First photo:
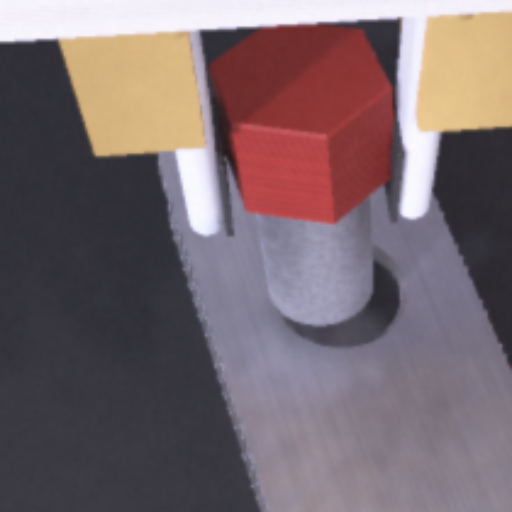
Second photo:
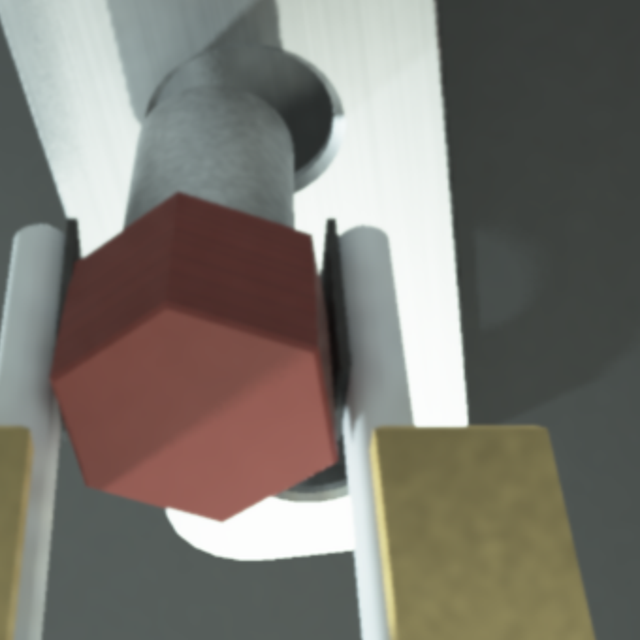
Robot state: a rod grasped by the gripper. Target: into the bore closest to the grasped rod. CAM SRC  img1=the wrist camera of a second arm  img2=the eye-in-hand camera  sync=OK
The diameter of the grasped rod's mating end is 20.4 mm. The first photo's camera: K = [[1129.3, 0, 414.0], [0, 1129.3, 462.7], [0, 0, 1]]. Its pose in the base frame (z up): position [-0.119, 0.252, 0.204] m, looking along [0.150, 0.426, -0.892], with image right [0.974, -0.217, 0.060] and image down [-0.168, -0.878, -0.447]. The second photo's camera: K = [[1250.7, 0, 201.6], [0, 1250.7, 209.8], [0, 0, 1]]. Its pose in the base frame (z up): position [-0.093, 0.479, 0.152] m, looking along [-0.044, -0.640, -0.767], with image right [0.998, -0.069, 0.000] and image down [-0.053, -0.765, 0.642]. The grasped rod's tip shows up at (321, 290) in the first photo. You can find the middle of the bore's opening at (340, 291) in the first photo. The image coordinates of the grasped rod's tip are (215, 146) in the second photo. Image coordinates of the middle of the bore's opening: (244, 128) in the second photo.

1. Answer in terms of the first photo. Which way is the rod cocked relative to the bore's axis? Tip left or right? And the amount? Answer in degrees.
3.1 degrees right
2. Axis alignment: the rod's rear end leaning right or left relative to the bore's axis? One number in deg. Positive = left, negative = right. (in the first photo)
3.1
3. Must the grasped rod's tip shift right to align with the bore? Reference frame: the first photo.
Yes
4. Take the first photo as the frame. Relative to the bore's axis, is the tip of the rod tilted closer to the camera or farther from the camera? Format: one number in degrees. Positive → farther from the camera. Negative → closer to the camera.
-5.3
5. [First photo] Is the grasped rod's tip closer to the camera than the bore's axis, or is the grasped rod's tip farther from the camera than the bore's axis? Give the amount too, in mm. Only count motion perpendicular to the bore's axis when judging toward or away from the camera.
1.5 mm closer
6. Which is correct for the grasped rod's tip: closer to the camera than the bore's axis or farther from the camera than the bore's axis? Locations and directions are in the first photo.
Closer
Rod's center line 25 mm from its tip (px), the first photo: (312, 198)
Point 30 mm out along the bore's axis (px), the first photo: (341, 191)
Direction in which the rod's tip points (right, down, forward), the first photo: [0.00, 0.53, 0.85]
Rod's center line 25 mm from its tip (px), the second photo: (207, 259)
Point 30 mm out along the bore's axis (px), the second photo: (251, 285)
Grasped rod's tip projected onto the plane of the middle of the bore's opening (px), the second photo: (214, 135)
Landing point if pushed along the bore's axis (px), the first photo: (321, 297)
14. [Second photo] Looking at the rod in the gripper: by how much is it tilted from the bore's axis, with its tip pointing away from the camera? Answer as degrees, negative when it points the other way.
5.7
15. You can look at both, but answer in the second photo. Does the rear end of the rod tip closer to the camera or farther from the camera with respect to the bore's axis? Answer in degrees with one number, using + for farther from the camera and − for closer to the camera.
-5.7
